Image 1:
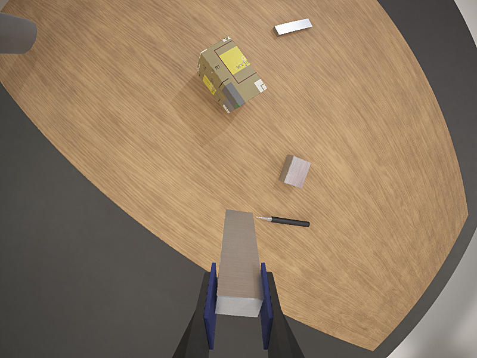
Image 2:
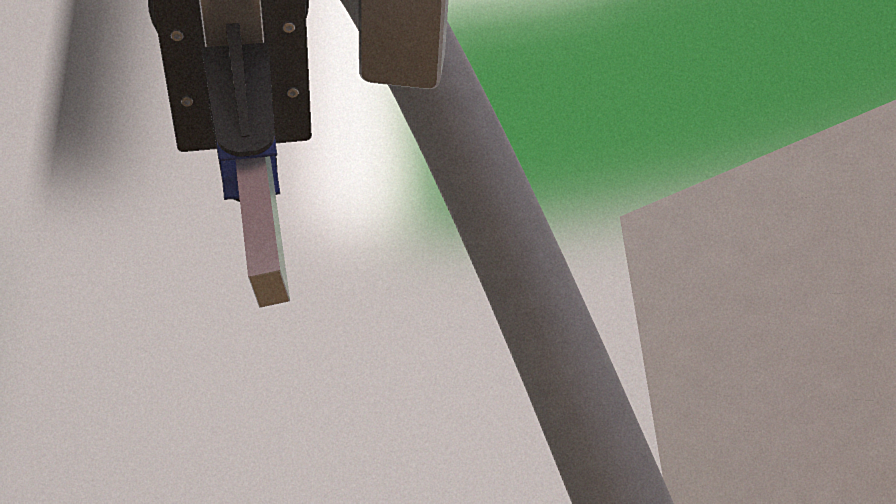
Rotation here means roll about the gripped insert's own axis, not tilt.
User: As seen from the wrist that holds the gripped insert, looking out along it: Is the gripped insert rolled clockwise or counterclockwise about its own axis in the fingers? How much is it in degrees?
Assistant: clockwise, 9°
